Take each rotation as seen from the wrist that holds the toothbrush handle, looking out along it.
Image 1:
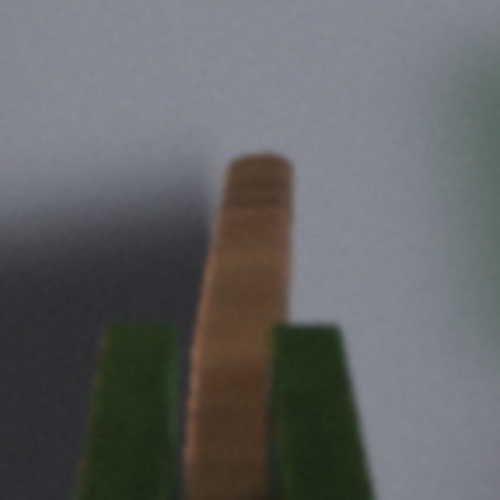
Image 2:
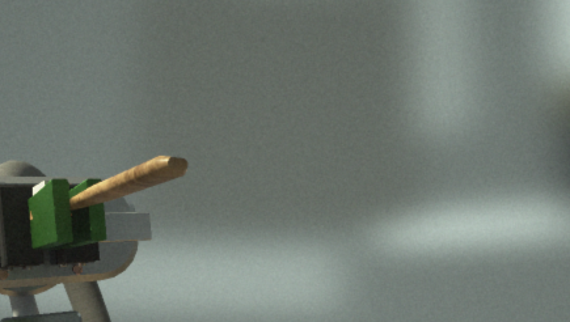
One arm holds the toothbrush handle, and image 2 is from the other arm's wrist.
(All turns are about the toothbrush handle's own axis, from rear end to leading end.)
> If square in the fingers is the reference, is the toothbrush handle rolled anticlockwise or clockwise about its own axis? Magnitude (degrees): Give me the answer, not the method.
5° anticlockwise
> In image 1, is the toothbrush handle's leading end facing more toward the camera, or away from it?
Away
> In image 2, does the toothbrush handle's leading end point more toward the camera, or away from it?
Toward
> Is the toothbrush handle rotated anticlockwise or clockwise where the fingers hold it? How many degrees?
5° anticlockwise
